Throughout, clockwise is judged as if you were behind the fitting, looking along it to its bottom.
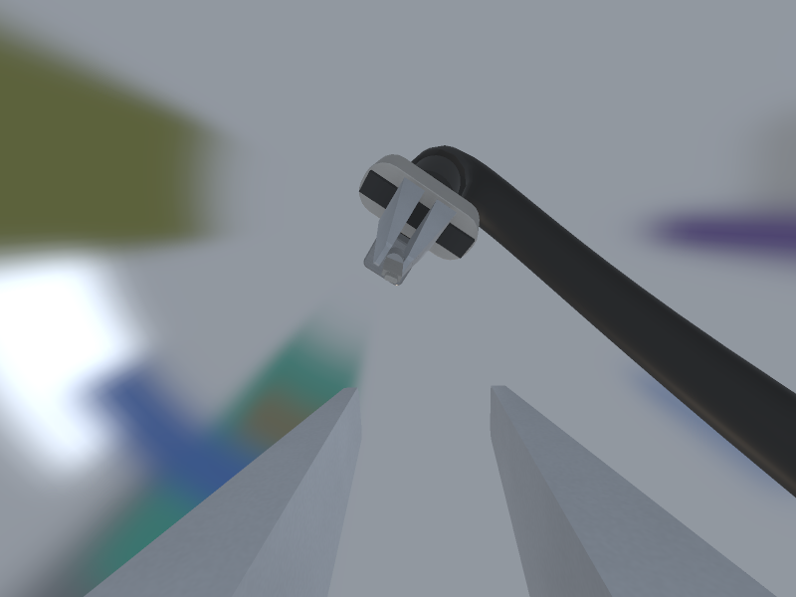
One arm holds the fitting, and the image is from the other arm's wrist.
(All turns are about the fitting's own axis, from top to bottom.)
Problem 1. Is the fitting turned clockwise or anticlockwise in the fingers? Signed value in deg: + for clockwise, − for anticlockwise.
10
